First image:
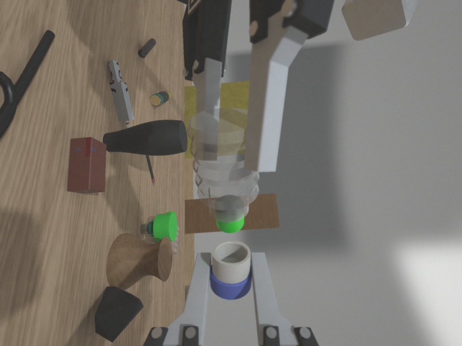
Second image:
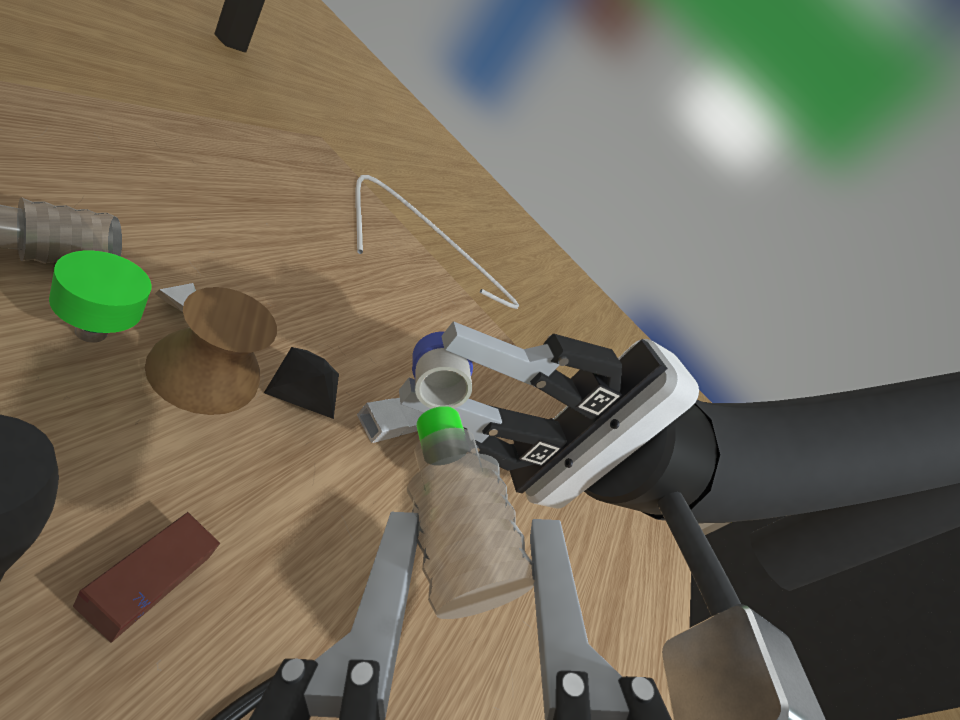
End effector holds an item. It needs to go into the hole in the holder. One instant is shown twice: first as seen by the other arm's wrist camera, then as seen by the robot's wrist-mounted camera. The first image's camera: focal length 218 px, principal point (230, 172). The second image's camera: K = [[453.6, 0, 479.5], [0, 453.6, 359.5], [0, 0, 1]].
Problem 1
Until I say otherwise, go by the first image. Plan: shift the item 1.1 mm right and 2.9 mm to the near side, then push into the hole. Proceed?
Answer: No. Tilt the item's rear end 3° right and 16° to the far side, pivoting on its tip. Then make that move, and slide it straight in.
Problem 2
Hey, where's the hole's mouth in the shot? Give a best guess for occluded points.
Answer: (231, 251)
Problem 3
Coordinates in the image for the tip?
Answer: (230, 222)
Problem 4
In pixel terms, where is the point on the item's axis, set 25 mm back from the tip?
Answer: (228, 189)
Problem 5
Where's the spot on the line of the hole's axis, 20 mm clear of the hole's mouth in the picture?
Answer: (232, 222)
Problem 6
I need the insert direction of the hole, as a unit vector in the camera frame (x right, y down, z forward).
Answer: [-0.02, 0.95, 0.31]
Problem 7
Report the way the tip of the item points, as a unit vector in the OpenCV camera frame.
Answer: [0.04, 0.83, 0.56]
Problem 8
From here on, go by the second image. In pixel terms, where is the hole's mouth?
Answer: (443, 389)
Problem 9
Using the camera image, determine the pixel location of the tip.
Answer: (437, 419)
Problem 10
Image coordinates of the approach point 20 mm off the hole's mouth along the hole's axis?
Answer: (445, 423)
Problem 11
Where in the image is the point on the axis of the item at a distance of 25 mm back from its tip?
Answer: (453, 478)
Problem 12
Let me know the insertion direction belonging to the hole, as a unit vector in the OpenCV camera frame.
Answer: [-0.10, -0.59, 0.80]
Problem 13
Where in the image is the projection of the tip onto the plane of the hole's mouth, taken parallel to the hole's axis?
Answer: (436, 388)
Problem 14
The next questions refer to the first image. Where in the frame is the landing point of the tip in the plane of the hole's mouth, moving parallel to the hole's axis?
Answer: (229, 248)
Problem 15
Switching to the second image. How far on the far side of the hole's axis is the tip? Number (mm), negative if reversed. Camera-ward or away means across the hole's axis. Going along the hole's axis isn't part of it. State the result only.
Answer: -0.8
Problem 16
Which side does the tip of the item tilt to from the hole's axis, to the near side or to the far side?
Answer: Near side
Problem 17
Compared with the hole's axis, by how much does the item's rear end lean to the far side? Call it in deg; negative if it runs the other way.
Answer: 12
